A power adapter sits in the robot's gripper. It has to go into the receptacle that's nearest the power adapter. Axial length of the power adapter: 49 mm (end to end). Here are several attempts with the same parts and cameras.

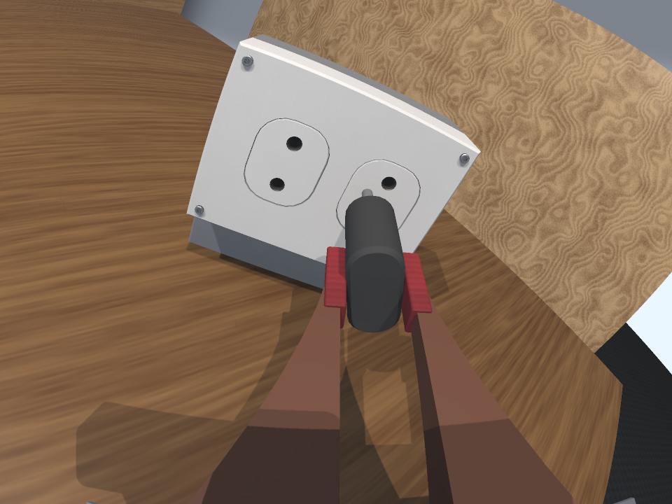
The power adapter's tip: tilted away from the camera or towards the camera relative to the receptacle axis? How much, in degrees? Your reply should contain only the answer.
2° towards
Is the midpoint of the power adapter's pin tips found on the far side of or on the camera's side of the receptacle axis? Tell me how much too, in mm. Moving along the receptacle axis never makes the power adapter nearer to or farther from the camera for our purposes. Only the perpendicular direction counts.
2.8 mm to the far side
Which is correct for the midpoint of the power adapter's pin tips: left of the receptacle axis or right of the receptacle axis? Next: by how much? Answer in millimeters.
5.2 mm left
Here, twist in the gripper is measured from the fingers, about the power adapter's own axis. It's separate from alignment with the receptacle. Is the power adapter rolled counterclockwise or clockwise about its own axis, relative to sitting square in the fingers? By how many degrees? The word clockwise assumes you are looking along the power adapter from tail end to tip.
8° counterclockwise
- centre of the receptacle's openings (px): [378, 202]
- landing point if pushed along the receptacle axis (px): [366, 210]
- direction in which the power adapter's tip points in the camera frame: [0.02, -0.61, 0.79]
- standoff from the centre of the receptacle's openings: 2.5 mm

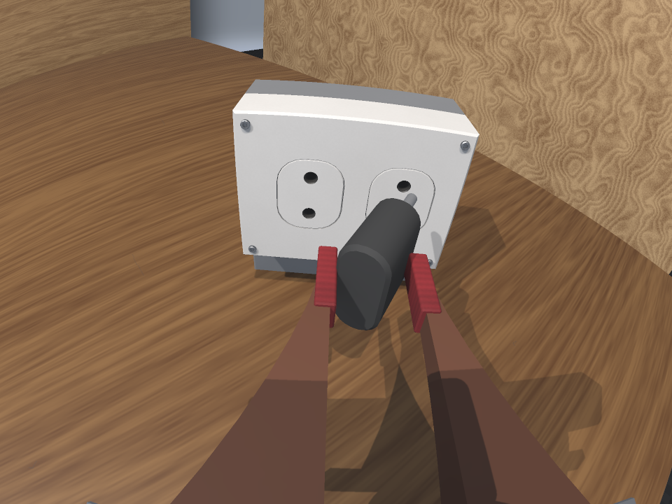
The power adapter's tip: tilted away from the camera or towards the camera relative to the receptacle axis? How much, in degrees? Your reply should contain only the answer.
10° away
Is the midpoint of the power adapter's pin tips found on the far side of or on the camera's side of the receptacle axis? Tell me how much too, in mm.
5.5 mm to the camera's side
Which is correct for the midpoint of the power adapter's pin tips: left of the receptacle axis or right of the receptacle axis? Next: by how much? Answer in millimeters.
2.1 mm right
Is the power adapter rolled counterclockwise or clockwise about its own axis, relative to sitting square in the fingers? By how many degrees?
0°
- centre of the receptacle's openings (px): [399, 204]
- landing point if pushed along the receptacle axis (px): [402, 193]
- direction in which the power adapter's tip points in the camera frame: [0.46, -0.56, 0.69]
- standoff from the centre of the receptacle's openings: 17.6 mm

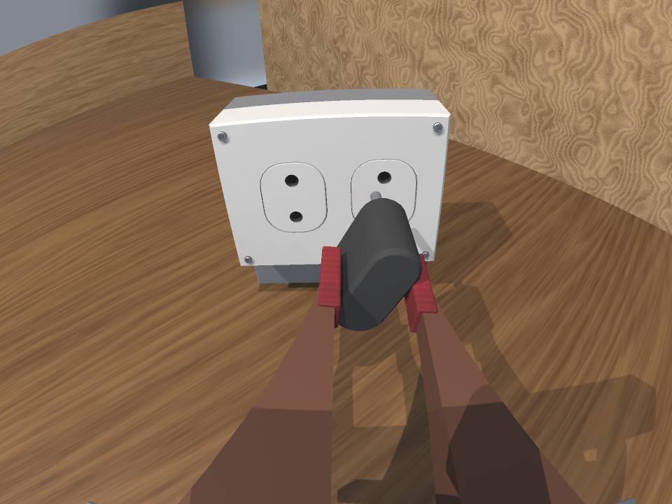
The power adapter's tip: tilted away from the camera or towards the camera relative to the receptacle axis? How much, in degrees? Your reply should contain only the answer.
0°
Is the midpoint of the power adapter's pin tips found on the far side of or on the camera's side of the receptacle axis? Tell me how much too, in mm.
2.9 mm to the camera's side
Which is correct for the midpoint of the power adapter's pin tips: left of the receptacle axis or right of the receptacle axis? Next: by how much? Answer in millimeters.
9.6 mm left
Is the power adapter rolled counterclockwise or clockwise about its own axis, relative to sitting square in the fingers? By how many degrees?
22° clockwise
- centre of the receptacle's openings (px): [383, 196]
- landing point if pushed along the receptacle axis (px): [362, 193]
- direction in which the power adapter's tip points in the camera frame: [-0.02, -0.61, 0.79]
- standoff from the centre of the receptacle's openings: 16.6 mm
